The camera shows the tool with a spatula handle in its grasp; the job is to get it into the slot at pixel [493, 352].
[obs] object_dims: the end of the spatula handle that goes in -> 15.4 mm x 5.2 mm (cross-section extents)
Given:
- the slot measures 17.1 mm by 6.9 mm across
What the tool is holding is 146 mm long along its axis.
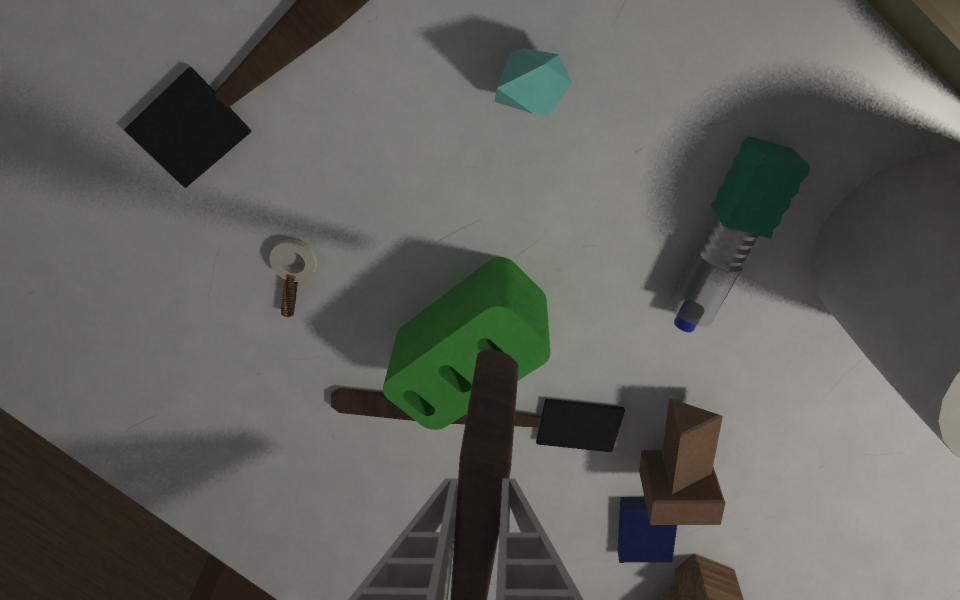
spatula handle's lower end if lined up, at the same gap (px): (491, 388)
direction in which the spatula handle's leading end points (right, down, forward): [0.10, -0.52, 0.85]
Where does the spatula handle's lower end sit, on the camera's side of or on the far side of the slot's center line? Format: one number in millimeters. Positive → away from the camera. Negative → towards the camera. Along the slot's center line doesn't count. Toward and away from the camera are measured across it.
-16.2
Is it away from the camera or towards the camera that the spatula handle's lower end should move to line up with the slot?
away
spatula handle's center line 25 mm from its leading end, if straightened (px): (496, 403)
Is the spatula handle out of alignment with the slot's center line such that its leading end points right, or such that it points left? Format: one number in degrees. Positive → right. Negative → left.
3
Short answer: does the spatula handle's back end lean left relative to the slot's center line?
yes
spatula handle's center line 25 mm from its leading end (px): (493, 400)
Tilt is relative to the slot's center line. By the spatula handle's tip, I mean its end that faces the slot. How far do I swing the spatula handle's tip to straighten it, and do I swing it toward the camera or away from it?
3°, toward the camera
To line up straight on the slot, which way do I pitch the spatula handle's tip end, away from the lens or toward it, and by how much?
Toward the lens, 3°
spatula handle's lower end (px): (498, 354)
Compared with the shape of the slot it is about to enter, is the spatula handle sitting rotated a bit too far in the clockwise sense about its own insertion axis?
No
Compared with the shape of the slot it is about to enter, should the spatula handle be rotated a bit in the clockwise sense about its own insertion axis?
Yes
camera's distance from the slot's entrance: 25.6 cm
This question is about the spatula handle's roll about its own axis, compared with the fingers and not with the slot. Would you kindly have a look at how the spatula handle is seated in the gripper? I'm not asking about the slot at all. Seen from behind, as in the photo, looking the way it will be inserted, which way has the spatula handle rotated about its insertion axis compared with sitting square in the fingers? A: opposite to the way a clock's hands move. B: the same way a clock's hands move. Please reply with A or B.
B
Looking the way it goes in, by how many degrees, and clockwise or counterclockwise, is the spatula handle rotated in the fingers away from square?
It's rotated 22° clockwise away from square.
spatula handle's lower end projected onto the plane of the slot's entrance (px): (499, 320)
